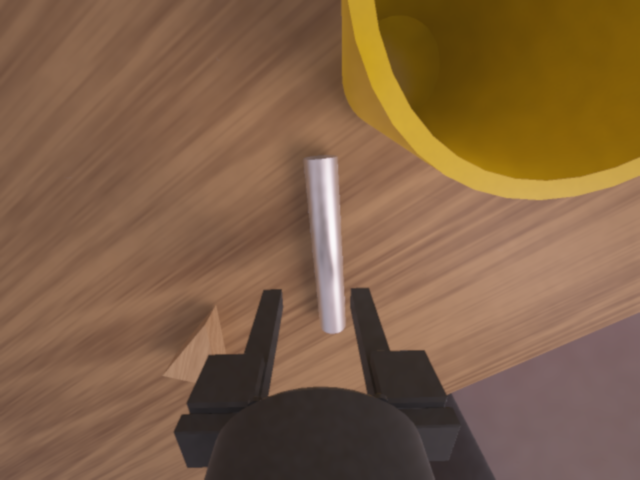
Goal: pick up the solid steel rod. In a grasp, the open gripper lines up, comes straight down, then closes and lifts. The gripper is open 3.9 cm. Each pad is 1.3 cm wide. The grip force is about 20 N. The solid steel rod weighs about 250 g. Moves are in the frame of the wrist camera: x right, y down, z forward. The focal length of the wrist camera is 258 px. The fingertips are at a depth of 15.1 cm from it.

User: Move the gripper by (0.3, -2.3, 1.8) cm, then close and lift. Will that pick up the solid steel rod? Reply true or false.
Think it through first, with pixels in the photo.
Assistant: Open fingertips: (291, 254) and (351, 253)
Their height above the table: 0.6 cm
Way in: clear.
The fingers overlap it by 1.3 cm from their tips.
Width at the pads: 1.9 cm
Once gripped, the pads press on it head-on.
Weight: about 250 g
Center of mass: (327, 252), 0.3 cm horizontally from the middle of where it's gripped
The pads can hold that.
Answer: true

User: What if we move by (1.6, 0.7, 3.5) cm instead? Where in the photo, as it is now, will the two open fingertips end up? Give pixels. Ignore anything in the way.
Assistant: (312, 295) and (366, 294)

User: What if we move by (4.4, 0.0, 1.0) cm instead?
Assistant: (356, 292) and (418, 291)
